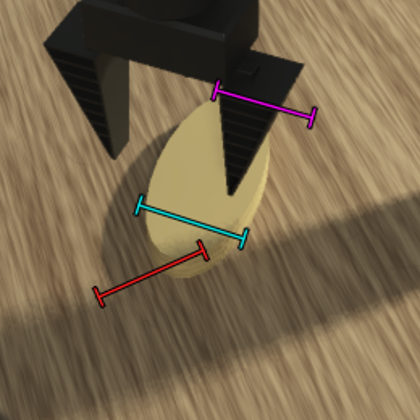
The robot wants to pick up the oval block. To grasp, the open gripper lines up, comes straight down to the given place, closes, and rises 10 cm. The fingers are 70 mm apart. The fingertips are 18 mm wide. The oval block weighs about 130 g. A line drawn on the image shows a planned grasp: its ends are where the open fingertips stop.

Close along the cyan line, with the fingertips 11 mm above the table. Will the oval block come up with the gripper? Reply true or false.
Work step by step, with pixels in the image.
Open fingertips: (138, 205) and (243, 238)
Way in: clear.
The fingers overlap it by 7 mm from their tips.
Width at the pads: 61 mm
Once gripped, the pads press on it about 10° from head-on.
Weight: about 130 g
Center of mass: (209, 180), 38 mm horizontally from the middle of where it's gripped
The pads can hold that.
Answer: true
